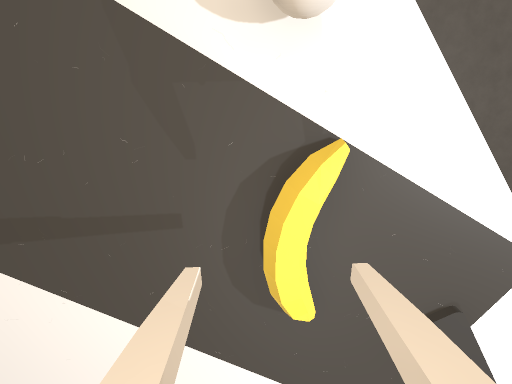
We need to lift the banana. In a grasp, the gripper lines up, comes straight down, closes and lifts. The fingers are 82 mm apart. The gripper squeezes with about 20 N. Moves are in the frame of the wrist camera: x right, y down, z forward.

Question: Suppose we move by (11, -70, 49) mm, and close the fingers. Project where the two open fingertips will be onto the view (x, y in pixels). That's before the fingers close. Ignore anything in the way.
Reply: (230, 158) and (341, 156)

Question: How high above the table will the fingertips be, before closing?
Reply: 11 mm

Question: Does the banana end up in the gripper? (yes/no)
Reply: no
